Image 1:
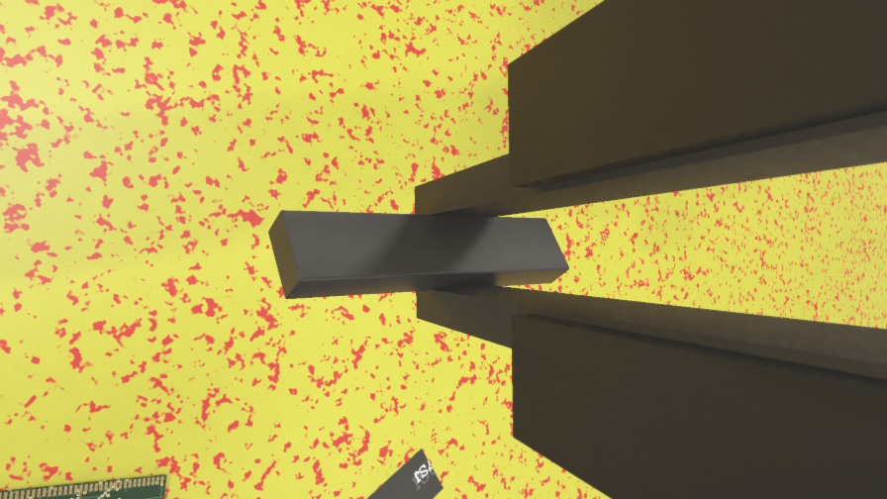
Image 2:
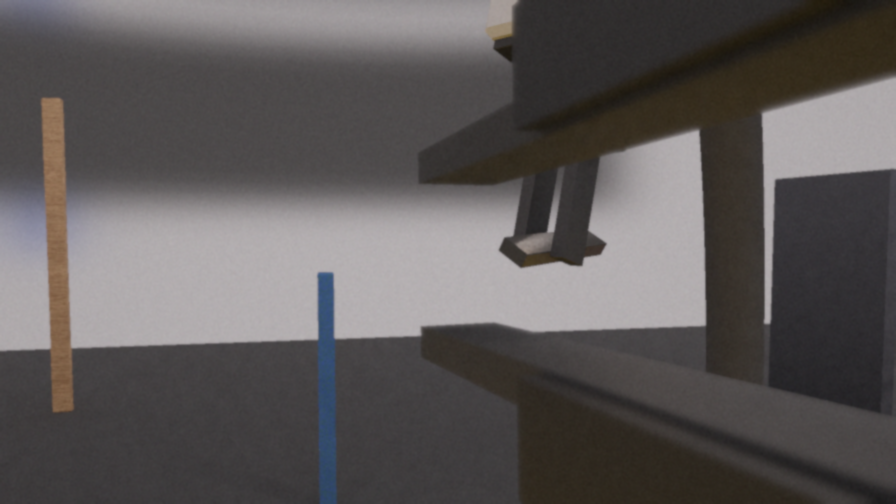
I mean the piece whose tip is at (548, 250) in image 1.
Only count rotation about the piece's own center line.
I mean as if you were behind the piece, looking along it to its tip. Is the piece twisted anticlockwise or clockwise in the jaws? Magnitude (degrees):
31.0° anticlockwise

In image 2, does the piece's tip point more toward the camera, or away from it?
Toward

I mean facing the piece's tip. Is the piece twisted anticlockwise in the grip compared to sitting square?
No

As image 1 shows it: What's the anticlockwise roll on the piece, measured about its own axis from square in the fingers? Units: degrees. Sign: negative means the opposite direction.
31.0
